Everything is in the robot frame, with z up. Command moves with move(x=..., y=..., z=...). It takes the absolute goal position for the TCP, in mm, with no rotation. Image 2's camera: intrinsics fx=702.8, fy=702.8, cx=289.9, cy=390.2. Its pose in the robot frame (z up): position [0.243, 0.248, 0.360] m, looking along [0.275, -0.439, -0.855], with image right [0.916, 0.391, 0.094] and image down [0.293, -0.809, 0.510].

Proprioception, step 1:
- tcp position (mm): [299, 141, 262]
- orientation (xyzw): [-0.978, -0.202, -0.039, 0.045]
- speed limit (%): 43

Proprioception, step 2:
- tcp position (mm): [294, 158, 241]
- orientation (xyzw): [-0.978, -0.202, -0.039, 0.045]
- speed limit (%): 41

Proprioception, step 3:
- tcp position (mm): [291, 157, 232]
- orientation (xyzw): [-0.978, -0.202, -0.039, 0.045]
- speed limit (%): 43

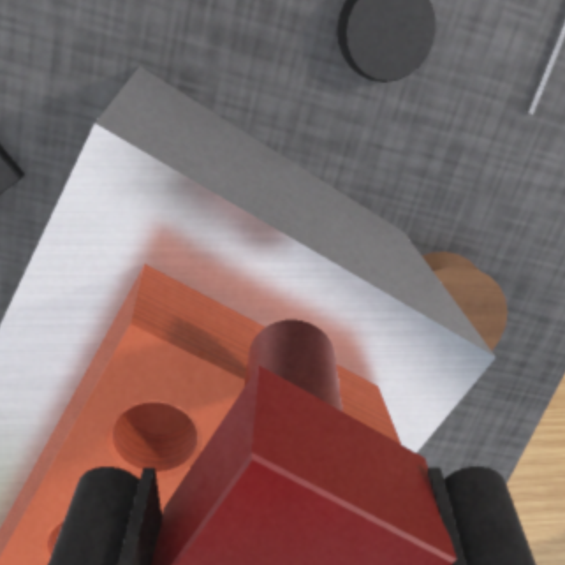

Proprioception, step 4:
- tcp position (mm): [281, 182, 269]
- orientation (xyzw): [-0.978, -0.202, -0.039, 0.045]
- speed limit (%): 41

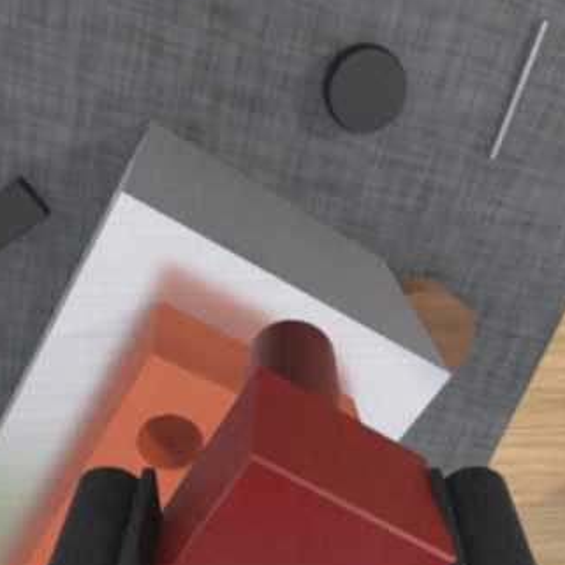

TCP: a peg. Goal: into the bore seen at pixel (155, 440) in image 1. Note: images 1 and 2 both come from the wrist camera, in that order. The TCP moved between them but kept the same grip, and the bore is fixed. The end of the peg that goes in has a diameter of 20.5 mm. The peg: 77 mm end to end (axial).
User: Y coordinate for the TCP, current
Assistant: 182 mm
